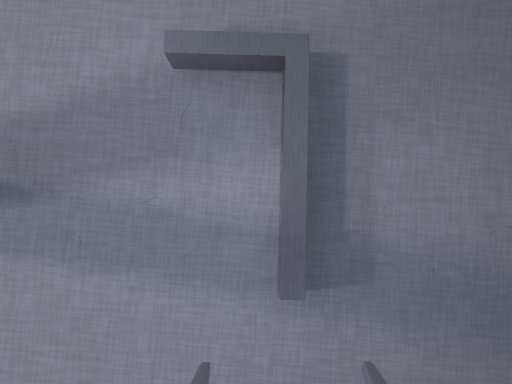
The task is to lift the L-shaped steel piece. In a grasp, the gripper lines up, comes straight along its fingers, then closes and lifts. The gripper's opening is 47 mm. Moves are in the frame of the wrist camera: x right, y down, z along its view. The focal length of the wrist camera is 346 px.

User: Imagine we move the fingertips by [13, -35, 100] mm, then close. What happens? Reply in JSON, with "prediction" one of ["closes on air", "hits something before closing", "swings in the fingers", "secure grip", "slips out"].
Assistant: {"prediction": "swings in the fingers"}

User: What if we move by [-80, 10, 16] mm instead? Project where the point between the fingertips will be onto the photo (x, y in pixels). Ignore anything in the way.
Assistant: [56, 372]

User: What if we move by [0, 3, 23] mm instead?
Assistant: [280, 342]
